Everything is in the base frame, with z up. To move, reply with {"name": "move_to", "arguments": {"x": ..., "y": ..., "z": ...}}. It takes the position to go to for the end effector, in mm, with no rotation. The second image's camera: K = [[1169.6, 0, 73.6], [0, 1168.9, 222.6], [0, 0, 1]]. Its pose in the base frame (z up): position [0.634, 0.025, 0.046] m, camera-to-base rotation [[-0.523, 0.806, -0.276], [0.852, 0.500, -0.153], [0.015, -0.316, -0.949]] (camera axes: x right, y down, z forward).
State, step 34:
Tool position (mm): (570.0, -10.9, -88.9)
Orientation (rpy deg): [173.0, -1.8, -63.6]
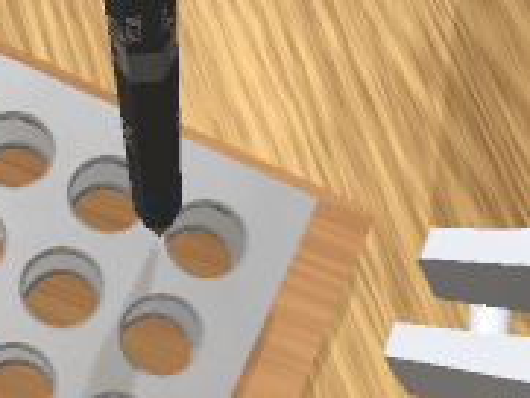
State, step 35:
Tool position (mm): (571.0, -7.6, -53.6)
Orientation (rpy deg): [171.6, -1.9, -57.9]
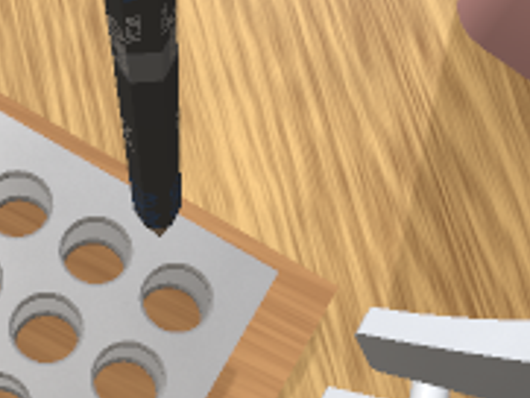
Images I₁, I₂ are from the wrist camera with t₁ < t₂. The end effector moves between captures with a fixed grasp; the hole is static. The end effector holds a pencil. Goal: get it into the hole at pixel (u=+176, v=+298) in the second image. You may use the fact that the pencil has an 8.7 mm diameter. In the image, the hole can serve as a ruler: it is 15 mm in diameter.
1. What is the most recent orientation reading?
[171.6, -1.9, -57.9]
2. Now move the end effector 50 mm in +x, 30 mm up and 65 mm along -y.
{"name": "move_to", "arguments": {"x": 621.0, "y": -72.6, "z": -23.6}}
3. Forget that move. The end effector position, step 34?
(570.0, -10.9, -88.9)
